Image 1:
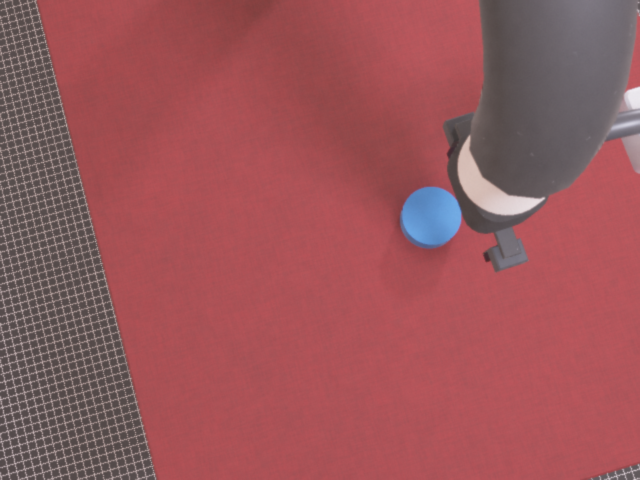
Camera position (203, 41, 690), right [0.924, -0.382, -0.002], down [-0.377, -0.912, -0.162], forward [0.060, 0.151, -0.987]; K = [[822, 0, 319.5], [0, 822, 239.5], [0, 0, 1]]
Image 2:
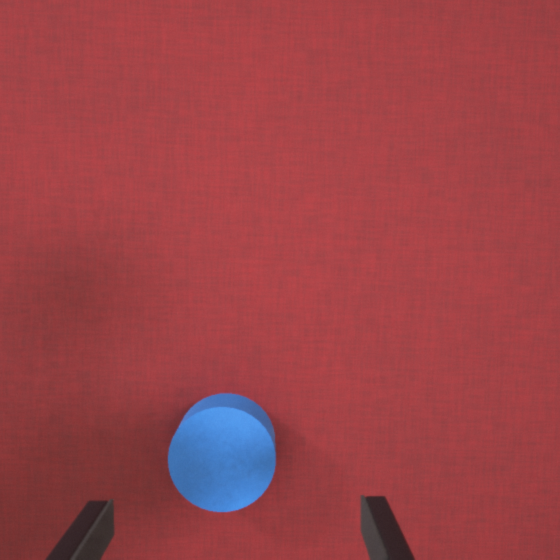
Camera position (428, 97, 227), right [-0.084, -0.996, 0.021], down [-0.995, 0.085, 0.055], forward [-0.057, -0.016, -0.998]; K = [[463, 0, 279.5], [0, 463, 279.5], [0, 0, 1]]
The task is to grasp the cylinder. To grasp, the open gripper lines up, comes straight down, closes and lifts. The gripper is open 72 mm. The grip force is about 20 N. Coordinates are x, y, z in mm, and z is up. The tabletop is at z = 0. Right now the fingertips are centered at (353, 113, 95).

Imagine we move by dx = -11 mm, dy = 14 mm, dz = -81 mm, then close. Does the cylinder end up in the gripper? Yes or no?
Yes

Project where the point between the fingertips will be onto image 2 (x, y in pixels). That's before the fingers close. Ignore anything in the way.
(222, 442)

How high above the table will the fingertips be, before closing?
14 mm

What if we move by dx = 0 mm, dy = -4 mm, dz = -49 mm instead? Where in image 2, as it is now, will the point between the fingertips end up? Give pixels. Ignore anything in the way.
(256, 444)

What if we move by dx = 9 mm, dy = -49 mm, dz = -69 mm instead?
(357, 398)

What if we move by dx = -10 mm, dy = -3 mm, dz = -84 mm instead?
(257, 435)
